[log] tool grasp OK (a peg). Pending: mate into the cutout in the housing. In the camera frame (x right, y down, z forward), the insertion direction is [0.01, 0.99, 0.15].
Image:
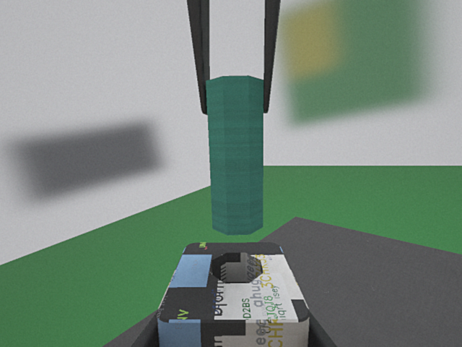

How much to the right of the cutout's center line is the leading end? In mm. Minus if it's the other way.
0.5
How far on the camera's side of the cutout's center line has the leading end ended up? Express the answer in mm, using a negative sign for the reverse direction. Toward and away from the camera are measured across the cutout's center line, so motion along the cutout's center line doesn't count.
-3.7
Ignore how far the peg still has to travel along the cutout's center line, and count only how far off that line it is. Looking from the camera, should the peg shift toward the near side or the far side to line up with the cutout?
Near side
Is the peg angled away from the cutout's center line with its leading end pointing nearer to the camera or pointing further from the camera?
Further
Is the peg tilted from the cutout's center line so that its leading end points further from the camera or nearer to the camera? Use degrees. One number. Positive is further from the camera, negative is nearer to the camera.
2
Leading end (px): [237, 223]
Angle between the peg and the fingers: 2 degrees
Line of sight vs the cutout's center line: 57 degrees
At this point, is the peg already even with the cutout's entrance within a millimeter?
No
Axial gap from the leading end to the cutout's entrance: 20.4 mm
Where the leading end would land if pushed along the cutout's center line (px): [237, 261]
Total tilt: 2 degrees
